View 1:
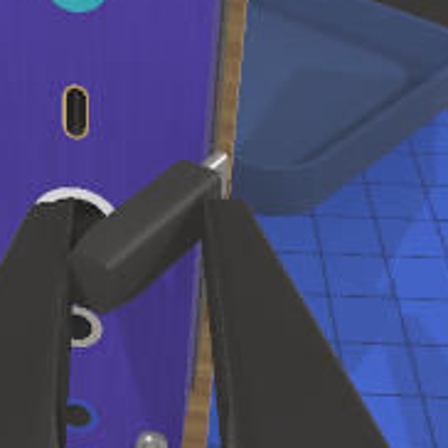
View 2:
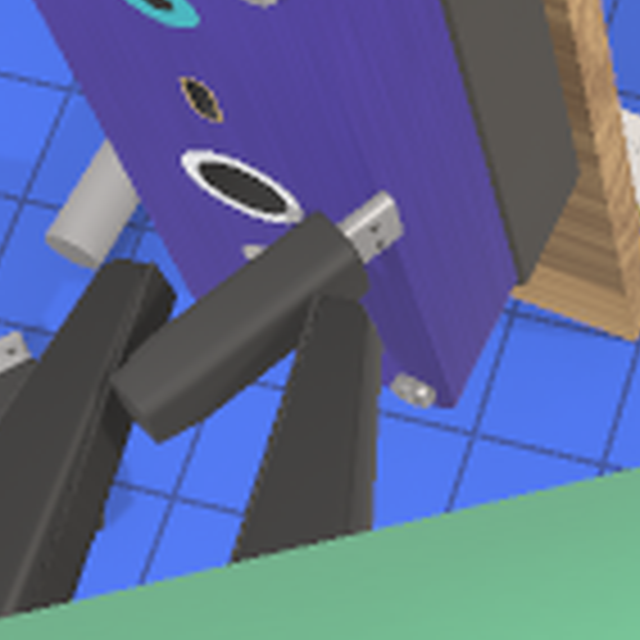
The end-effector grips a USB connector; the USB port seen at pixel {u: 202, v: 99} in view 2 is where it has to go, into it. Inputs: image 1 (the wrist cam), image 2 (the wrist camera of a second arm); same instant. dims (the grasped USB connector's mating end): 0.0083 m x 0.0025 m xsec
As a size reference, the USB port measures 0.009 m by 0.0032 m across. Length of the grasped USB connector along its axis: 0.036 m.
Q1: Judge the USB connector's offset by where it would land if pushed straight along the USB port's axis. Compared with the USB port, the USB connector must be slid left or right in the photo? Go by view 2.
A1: Left
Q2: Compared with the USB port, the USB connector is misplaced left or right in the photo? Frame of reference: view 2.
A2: Right
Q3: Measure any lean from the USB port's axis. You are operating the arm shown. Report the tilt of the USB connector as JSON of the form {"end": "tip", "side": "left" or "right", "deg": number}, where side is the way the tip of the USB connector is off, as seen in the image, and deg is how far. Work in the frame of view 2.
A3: {"end": "tip", "side": "right", "deg": 24}
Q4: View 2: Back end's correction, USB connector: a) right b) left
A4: a
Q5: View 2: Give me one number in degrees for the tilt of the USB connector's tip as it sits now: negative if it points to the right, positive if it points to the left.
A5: -24°
